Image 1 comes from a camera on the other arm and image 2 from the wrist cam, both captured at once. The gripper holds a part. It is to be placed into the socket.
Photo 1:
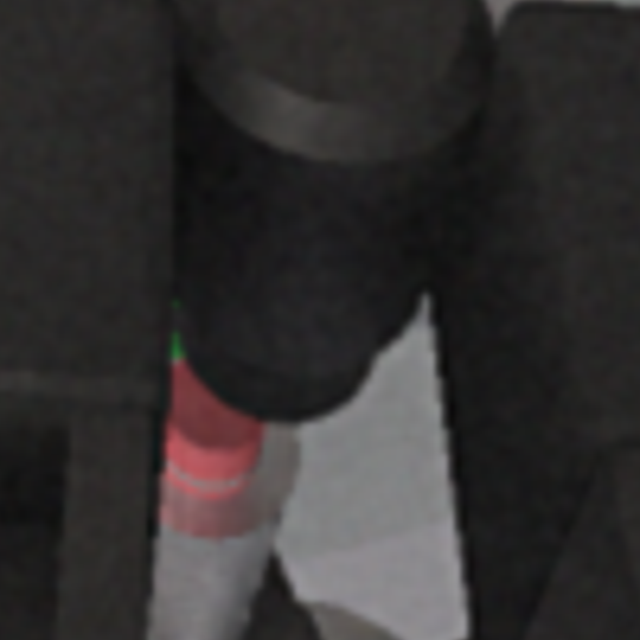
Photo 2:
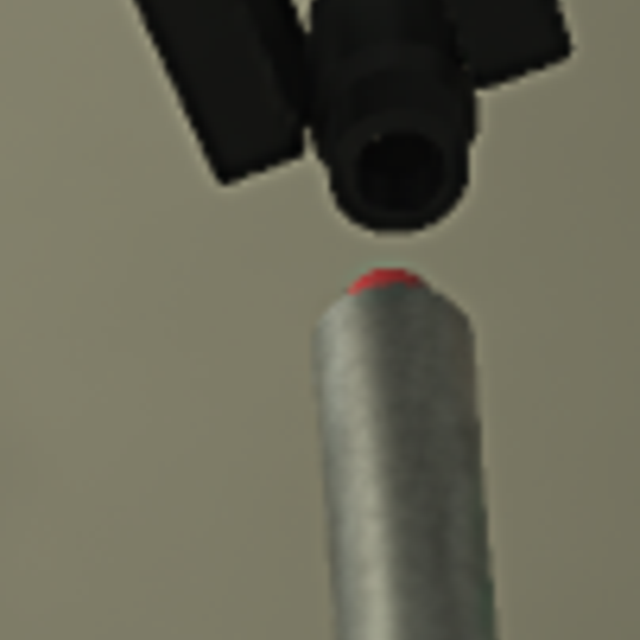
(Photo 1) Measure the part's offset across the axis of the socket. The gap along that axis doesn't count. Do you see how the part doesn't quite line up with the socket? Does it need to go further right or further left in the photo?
It needs to go further right.

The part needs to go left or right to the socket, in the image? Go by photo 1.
Right

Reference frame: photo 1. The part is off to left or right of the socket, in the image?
Left

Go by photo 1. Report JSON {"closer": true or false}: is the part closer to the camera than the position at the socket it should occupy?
{"closer": false}

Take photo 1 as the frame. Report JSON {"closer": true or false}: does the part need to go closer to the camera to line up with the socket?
{"closer": true}
